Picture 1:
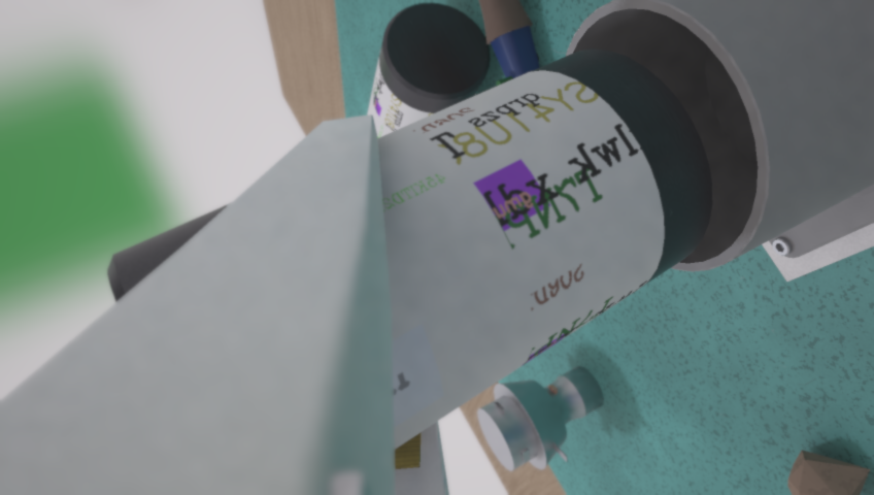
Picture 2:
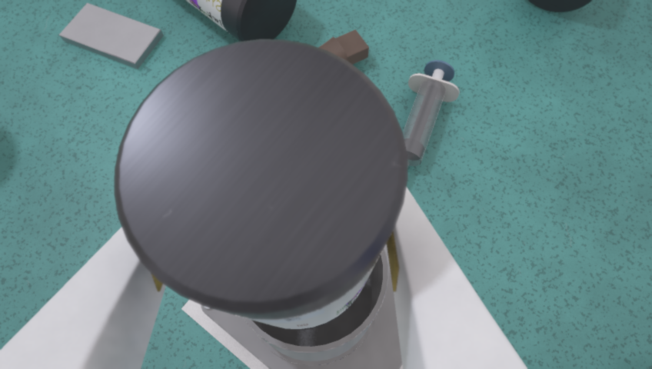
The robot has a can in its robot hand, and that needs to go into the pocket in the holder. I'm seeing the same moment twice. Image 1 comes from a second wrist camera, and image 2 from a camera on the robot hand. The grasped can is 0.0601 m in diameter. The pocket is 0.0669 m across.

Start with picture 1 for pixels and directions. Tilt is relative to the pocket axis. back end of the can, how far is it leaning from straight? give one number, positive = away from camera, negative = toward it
-3.8°

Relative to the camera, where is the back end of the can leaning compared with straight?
Toward the camera

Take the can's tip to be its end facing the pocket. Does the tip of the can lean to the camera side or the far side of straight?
It leans to the far side, by 3.8°.

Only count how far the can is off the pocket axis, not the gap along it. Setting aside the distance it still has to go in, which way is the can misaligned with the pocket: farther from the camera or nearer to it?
Farther

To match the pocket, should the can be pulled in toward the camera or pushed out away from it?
Pulled in

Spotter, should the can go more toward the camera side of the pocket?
Yes

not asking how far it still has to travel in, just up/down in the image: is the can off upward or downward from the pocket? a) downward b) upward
a

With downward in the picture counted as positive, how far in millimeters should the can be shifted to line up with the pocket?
-1.4 mm

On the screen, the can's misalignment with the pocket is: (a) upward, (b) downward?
(b) downward

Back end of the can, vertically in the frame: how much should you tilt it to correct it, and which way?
3.9°, up

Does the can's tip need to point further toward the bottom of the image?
Yes
